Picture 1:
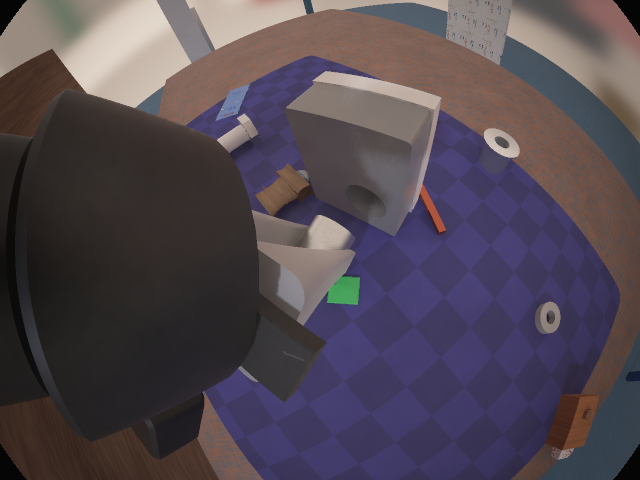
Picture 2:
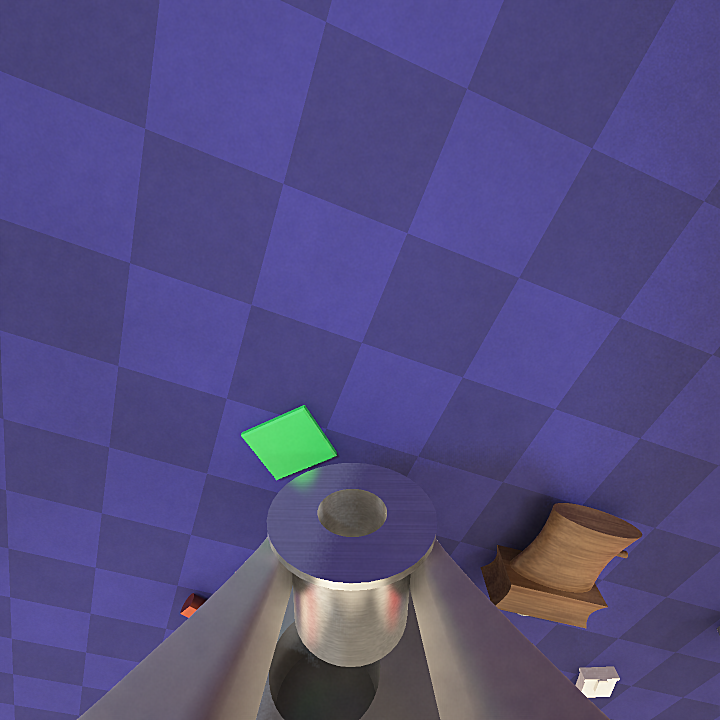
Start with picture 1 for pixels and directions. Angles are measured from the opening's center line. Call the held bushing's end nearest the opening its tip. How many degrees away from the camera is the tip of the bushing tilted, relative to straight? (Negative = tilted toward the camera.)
-7°
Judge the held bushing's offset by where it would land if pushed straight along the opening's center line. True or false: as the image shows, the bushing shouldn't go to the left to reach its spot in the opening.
True
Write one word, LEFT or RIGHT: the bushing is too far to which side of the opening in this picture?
LEFT
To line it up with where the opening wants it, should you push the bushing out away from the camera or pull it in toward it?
Pull in
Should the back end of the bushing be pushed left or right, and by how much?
Left, 3°
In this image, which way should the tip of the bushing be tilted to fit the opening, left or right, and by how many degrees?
Right, 3 degrees
